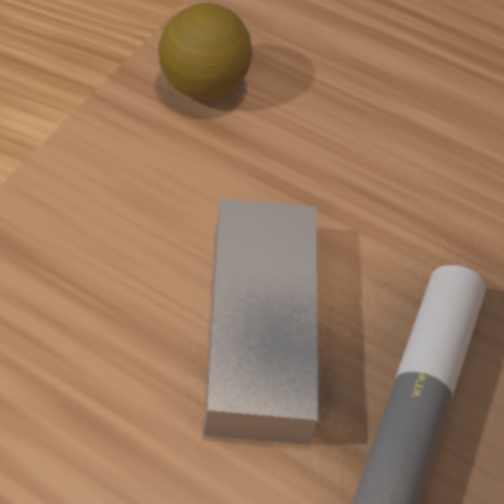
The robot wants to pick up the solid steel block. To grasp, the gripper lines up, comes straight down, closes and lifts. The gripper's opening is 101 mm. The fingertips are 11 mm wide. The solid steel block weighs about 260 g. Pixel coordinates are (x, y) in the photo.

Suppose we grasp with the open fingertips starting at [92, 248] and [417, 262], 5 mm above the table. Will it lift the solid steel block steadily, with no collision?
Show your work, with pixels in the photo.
Way in: clear.
The fingers overlap it by 10 mm from their tips.
Width at the pads: 29 mm
Once gripped, the pads press on it head-on.
Weight: about 260 g
Center of mass: [262, 315], 24 mm horizontally from the middle of where it's gripped
The pads can hold that.
Answer: Yes
